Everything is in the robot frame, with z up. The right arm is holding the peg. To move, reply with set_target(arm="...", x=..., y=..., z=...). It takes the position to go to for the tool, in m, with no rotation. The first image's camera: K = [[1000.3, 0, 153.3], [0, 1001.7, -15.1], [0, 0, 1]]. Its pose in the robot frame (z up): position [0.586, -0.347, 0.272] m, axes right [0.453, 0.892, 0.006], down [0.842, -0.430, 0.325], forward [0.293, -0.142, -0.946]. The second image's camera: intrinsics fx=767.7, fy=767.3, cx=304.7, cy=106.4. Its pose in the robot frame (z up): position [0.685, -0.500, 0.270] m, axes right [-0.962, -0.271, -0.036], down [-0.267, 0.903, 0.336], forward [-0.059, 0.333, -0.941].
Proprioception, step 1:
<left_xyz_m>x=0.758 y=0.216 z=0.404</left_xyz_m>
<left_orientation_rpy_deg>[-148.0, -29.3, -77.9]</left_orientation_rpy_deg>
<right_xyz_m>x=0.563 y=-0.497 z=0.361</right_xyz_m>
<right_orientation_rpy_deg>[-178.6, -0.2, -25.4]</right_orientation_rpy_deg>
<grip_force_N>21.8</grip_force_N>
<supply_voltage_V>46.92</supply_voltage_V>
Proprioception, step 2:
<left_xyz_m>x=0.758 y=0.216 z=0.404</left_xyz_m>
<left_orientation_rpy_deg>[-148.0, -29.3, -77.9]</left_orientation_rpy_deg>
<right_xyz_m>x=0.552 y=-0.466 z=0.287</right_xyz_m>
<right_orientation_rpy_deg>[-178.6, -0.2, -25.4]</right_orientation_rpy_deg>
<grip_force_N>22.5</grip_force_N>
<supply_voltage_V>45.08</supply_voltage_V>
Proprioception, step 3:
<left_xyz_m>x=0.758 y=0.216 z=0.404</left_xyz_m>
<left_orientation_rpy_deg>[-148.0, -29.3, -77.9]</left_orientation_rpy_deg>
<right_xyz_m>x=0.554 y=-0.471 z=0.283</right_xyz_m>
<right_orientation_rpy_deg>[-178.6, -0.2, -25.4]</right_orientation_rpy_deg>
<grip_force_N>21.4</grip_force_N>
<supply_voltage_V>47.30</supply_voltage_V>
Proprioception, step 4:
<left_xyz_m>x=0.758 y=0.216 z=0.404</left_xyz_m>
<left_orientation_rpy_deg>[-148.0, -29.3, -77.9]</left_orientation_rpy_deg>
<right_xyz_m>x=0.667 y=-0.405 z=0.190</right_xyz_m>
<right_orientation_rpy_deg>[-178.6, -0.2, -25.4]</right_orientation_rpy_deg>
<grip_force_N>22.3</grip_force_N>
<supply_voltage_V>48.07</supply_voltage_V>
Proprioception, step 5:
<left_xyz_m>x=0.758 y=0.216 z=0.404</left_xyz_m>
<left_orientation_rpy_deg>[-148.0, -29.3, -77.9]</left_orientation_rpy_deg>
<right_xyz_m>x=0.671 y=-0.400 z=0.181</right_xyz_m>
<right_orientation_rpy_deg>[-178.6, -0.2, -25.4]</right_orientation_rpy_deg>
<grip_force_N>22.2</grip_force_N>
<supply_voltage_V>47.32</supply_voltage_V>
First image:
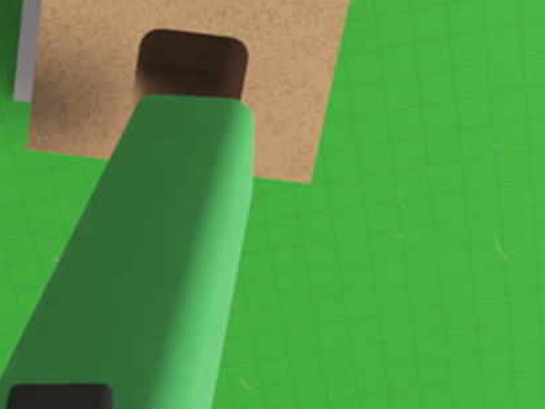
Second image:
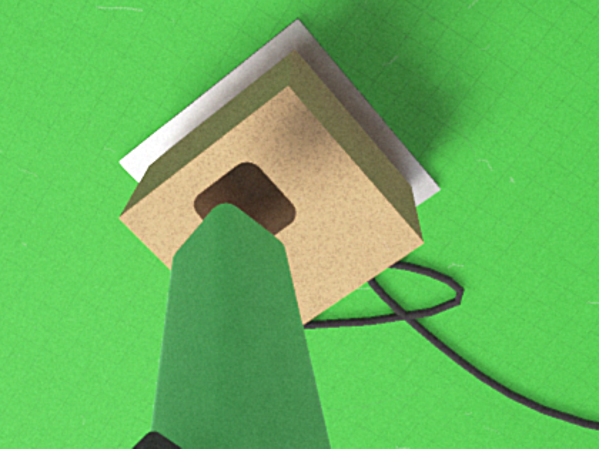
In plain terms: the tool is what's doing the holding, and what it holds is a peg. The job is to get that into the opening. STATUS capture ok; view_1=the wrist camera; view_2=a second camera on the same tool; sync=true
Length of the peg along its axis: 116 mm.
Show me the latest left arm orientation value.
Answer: [-148.0, -29.3, -77.9]
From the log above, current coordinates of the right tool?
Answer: x=0.671 y=-0.400 z=0.181
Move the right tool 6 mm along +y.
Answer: set_target(arm="right", x=0.671, y=-0.394, z=0.181)
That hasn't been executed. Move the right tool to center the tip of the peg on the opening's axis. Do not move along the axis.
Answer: set_target(arm="right", x=0.670, y=-0.399, z=0.181)
